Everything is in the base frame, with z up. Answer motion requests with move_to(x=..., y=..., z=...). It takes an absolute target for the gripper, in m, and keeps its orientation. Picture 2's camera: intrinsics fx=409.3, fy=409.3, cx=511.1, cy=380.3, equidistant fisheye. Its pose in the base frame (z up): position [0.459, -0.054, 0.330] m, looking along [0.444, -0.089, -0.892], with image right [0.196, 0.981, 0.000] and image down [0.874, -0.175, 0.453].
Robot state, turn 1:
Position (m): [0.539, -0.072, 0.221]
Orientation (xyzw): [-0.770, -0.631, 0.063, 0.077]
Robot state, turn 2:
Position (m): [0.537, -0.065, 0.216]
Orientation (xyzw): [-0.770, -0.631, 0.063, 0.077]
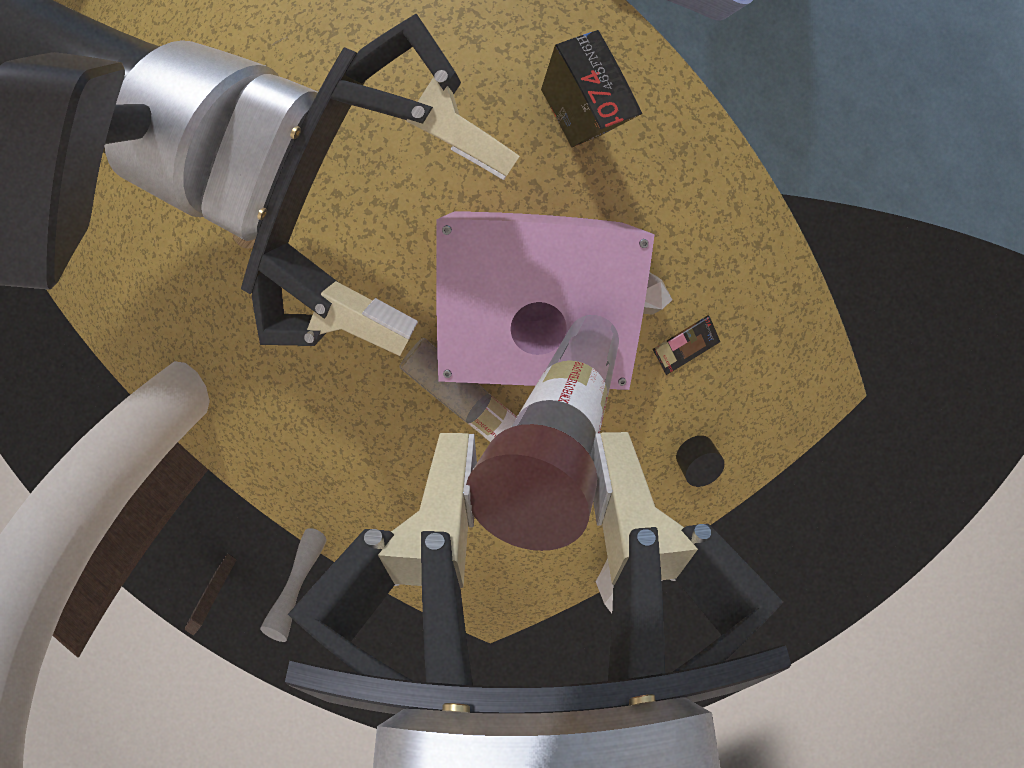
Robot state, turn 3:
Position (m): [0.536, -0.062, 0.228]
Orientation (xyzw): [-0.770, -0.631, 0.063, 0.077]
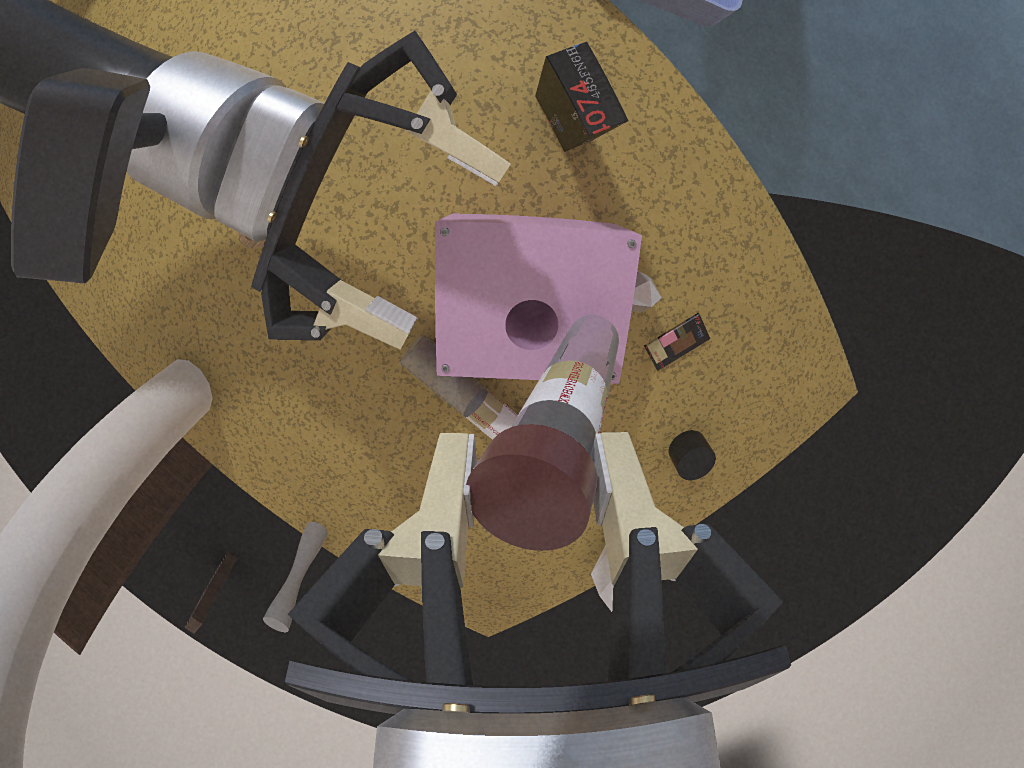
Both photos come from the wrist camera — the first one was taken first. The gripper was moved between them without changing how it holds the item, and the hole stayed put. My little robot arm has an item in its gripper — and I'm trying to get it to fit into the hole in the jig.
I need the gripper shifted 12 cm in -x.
move_to(x=0.416, y=-0.062, z=0.228)

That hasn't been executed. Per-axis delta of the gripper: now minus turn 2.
[-0.001, 0.003, 0.012]
